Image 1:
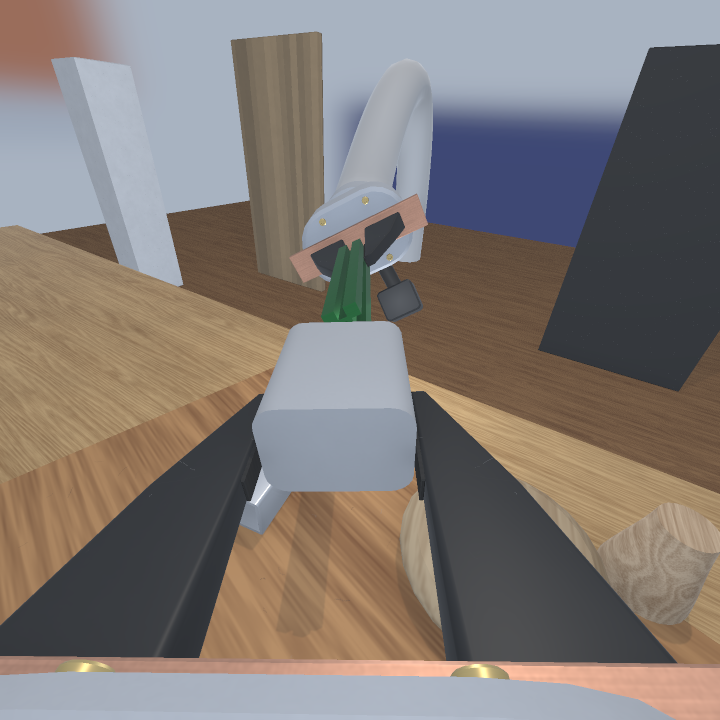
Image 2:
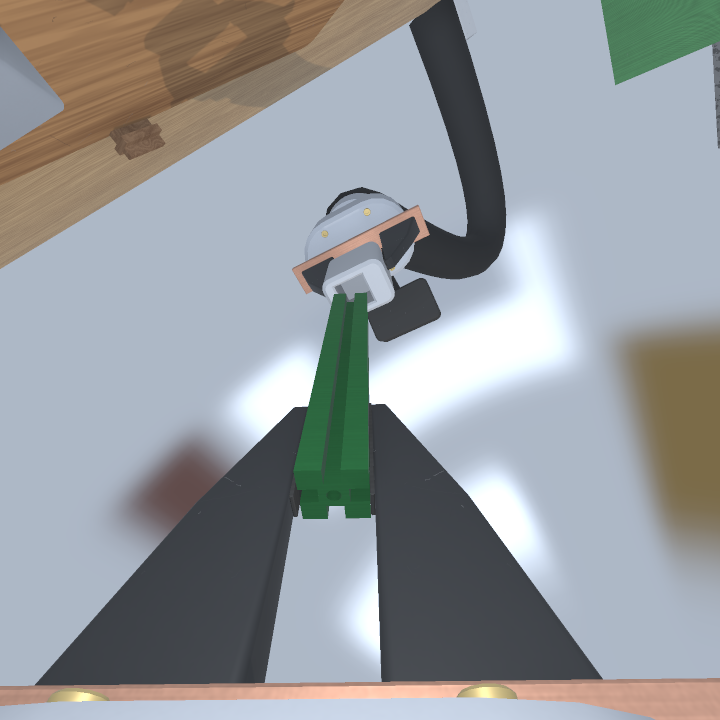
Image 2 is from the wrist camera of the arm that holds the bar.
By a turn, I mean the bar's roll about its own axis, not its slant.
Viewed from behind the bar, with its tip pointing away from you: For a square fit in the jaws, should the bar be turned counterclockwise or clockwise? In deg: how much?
0°

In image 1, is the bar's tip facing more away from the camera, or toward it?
toward
